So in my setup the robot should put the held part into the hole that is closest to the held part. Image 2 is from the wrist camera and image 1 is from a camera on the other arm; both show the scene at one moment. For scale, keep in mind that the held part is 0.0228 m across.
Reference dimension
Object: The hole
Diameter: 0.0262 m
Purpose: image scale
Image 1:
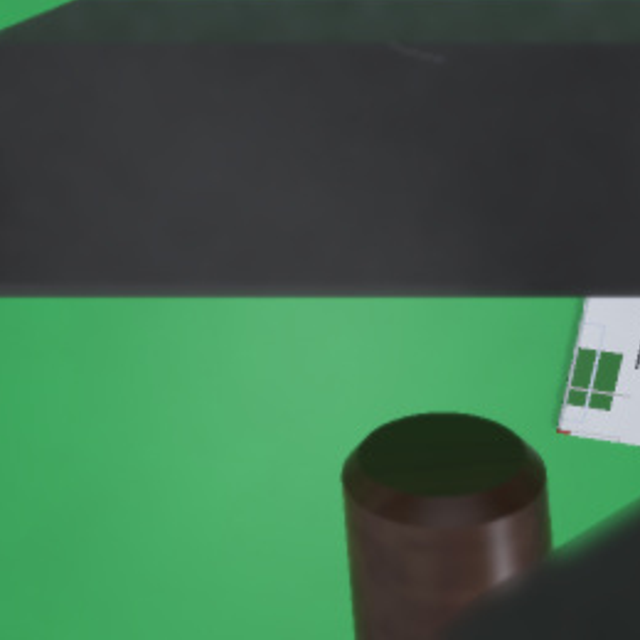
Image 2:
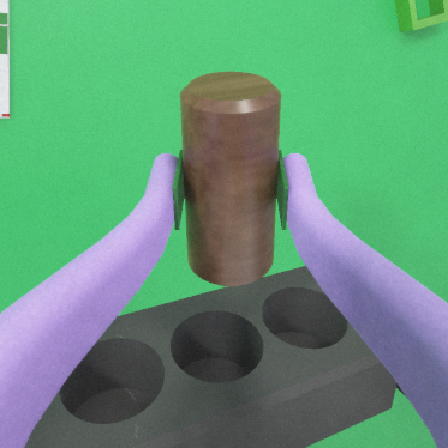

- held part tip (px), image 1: (440, 451)
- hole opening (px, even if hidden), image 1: (472, 226)
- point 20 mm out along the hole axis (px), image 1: (472, 405)
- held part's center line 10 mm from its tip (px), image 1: (448, 542)
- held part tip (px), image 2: (230, 261)
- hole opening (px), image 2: (217, 343)
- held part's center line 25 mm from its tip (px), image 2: (230, 181)
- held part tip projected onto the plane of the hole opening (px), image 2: (225, 336)
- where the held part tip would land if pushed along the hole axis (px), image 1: (440, 222)
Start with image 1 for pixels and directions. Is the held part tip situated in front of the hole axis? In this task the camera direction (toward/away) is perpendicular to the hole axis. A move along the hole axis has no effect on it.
no
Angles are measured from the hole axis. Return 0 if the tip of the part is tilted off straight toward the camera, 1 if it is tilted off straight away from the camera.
1
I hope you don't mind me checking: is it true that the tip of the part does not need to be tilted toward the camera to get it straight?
No
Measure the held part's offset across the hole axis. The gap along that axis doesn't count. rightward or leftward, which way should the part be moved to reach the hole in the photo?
rightward
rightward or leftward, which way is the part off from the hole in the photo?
leftward
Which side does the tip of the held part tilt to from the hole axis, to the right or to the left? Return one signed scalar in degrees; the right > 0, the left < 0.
-5
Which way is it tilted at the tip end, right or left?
left
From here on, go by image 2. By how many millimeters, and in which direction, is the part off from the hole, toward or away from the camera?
2.6 mm away from the camera
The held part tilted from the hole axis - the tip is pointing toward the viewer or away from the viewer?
away
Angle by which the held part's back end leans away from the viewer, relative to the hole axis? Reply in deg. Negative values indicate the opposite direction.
-5
